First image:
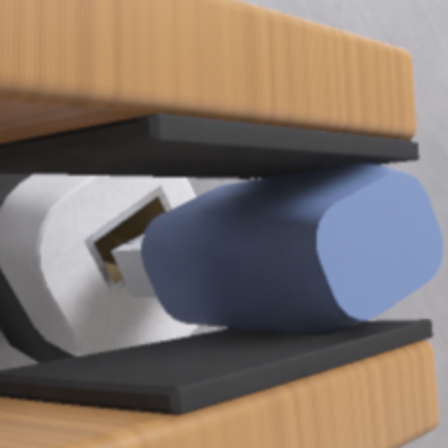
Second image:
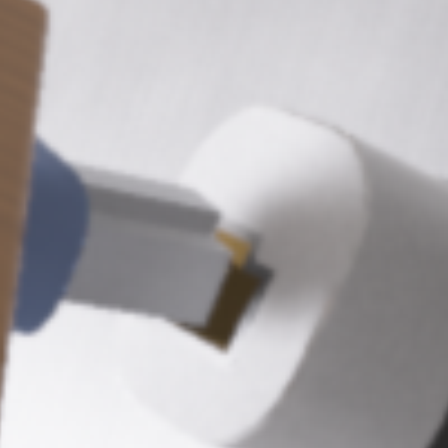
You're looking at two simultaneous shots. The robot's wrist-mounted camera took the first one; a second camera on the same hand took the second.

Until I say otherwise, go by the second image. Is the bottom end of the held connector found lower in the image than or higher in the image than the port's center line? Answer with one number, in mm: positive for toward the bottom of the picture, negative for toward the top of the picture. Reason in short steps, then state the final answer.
Leading end at [186, 260], port at [206, 297]
Gap along the axis ≈ 3.3 mm
Pushed straight in, it lands at [217, 273]
Its miss has a component of 25.8 px toward the top of the picture
Scale that way ≈ 11.99 px/mm
Offset = 25.8 / 11.99 = 2.2 mm
So: -2.2

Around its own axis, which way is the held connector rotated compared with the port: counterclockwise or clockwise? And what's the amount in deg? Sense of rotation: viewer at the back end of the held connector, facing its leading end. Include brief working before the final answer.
Across its leading end, its midline runs from [167, 307] to [205, 212]
Matched to the port, that would run from [171, 310] to [201, 209]
So it's rolled about 9° clockwise
So: Clockwise, 9 degrees

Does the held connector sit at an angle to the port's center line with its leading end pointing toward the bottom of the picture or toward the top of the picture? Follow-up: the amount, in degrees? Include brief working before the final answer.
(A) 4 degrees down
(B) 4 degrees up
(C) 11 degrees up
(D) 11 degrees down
Leading end at [186, 260]
10 mm back along its center line: [83, 240]
If it were straight, that would be at [92, 218]
The difference has a component of 23.9 px toward the bottom of the picture
At about 12.5 px/mm, that's 23.9 / 12.5 = 1.9 mm
Its back end leans asin(1.9 / 10) = 11° that way, so its leading end points toward the top of the picture
So: C
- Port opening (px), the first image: [136, 239]
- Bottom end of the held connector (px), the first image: [156, 255]
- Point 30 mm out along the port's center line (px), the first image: [271, 274]
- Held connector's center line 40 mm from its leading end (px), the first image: [331, 247]
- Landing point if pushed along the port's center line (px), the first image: [143, 252]

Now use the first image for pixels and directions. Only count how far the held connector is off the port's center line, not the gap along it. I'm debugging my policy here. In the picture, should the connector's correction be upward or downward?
Upward
